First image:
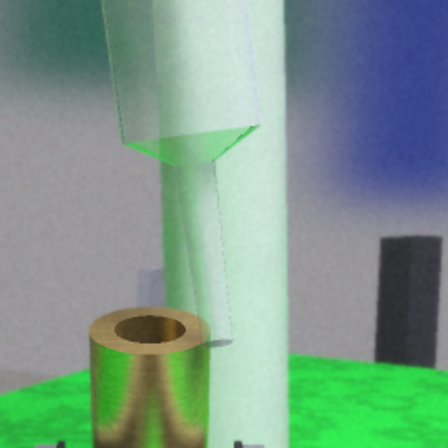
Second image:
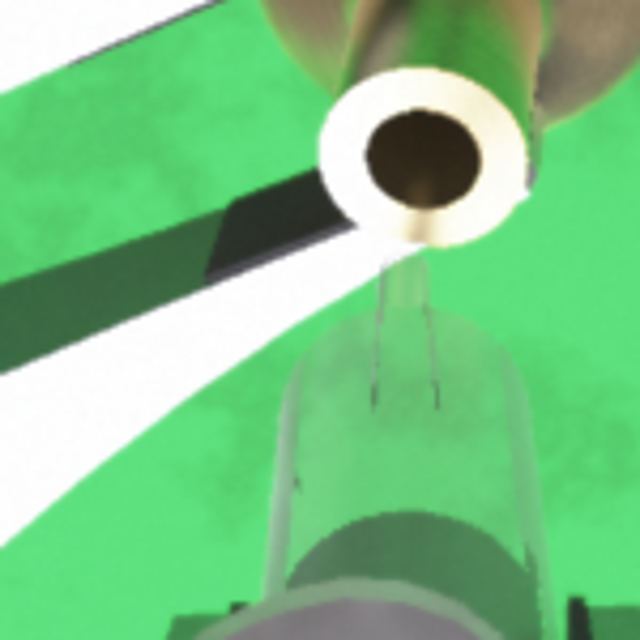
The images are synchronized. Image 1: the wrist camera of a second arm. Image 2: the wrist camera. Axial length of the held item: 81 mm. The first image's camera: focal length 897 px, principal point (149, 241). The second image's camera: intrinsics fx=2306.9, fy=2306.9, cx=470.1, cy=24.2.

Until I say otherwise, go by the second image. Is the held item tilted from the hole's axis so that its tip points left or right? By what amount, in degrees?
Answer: left, 4°
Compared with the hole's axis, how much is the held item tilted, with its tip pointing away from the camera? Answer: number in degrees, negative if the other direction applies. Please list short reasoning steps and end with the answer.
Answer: If it were straight, the held item would be seen about 35° from end-on
It's seen about 23° from end-on
Its back end leans 35 - 23 = 12° towards the camera, so its tip points away from the camera
Answer: +12
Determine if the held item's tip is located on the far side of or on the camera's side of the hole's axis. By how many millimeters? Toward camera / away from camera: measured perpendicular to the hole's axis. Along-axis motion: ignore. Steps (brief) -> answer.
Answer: The second image: tip at (403, 273), hole at (423, 159)
The first image: tip at (217, 343), hole at (149, 329)
Let g be the gap along the axis, d the offset away from the second image's camera, and s the offset to the right in the second image
s ≈ 0.1 mm
In the second image it looks 7.7 mm out along the axis: 0.53 g + 0.85 d = 7.7
In the first image it looks -1.5 mm out along the axis: 0.92 g - 0.23 d + 0.31 s = -1.5
Solving: g = 0.5 mm, d = 8.7 mm
Answer: far side, 8.7 mm
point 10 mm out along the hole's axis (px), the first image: (150, 243)
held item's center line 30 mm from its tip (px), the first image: (181, 56)
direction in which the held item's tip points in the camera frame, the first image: [0.13, 0.99, 0.11]
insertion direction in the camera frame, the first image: [0.00, 0.95, 0.30]
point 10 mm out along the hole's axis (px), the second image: (407, 244)
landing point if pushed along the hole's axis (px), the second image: (404, 268)
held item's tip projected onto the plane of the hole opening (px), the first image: (217, 347)
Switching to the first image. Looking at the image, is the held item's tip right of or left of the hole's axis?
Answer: right
